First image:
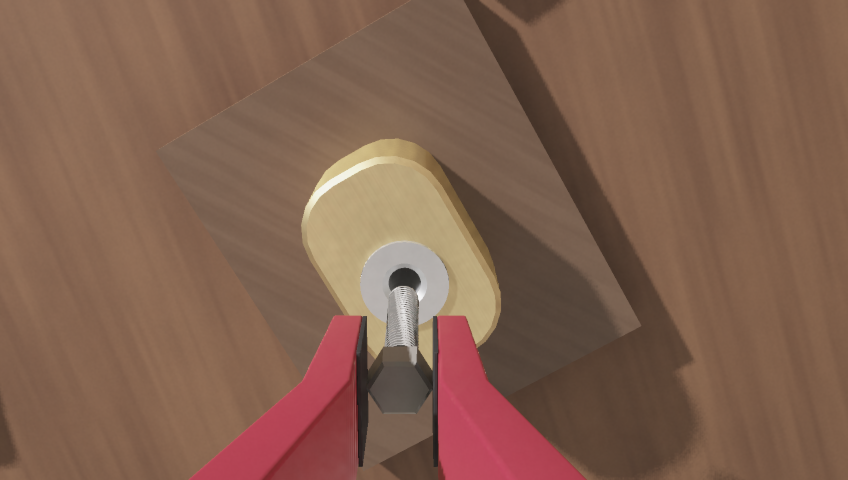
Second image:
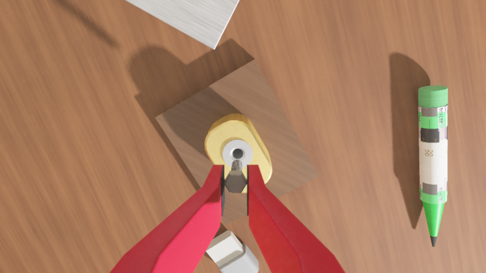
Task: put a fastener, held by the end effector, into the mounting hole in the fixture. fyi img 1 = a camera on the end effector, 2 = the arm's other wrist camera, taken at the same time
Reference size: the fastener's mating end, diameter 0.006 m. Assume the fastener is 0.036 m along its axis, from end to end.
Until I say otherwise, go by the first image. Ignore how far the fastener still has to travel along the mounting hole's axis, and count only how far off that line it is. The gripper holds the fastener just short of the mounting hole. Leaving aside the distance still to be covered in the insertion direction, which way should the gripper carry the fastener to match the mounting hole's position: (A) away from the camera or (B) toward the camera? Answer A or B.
A

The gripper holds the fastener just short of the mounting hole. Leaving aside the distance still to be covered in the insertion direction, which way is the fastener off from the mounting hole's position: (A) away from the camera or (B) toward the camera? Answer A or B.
B

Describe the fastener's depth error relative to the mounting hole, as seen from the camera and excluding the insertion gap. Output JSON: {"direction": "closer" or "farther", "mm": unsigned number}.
{"direction": "closer", "mm": 1.5}

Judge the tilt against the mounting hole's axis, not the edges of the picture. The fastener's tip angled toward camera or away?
toward

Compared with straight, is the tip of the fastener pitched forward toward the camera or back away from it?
The tip is pitched forward toward the camera.

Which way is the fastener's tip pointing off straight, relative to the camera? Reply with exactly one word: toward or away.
toward
